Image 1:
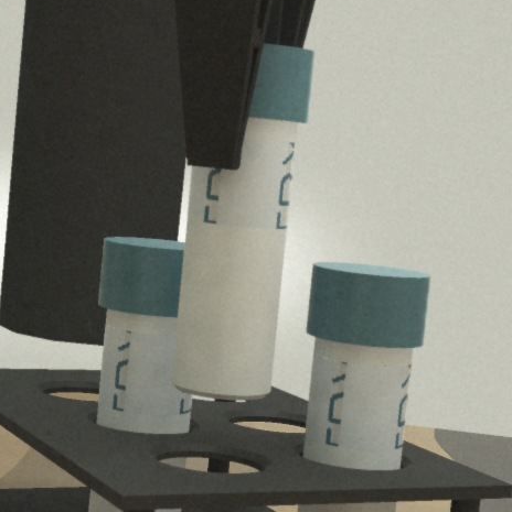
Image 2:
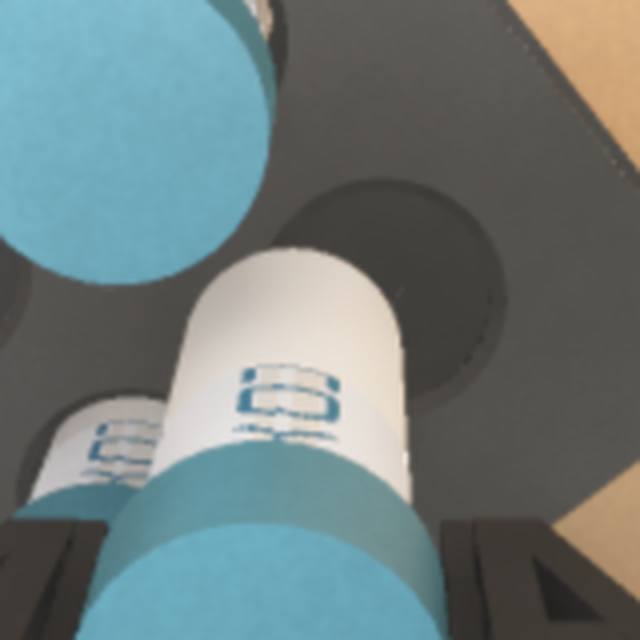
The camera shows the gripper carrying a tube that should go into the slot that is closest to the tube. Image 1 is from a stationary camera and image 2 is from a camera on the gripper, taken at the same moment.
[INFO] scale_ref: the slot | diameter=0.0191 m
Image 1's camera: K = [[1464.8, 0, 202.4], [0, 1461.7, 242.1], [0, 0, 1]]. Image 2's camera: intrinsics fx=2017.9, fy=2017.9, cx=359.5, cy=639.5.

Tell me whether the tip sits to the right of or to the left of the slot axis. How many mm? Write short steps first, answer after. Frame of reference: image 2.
Tip at (293, 351), slot at (382, 303)
Gap along the axis ≈ 10.4 mm
Pushed straight in, it lands at (297, 313)
Its miss has a component of 84.7 px to the left
Scale that way ≈ 11.58 px/mm
Offset = 84.7 / 11.58 = 7.3 mm
Answer: Left, 7.3 mm

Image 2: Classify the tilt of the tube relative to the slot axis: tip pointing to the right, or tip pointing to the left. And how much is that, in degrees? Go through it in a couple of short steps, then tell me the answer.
Tip at (293, 351)
50 mm back along its center line: (268, 614)
If it were straight, that would be at (268, 614)
The difference has a component of 0.0 px to the right
At about 16.78 px/mm, that's 0.0 / 16.78 = 0.0 mm
Its rear end leans asin(0.0 / 50) = 0° that way
Answer: 0°

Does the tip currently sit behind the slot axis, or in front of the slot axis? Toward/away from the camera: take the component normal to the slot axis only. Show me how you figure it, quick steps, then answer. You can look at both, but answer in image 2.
Image 2: tip at (293, 351), slot at (382, 303)
Image 1: tip at (220, 391), slot at (210, 457)
Let g be the gap along the axis, d the offset away from image 2's camera, and s the offset to the right in image 2
s ≈ -7.3 mm
In image 2 it looks 3.7 mm out along the axis: 0.29 g + 0.96 d + 0.07 s = 3.7
In image 1 it looks 11.8 mm out along the axis: 0.98 g + 0.05 d - 0.21 s = 11.8
Solving: g = 10.4 mm, d = 1.2 mm
Answer: Behind

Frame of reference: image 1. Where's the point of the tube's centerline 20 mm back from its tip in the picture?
(231, 279)

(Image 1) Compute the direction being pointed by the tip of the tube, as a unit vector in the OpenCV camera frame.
[-0.10, 0.99, 0.08]

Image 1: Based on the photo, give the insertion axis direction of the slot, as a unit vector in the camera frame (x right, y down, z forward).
[-0.10, 0.99, 0.08]

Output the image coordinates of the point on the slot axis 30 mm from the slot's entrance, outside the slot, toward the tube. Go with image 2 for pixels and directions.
(386, 423)

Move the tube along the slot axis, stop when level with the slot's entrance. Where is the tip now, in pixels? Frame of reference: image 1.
(214, 448)

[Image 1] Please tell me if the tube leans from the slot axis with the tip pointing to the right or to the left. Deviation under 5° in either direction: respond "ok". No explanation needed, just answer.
ok
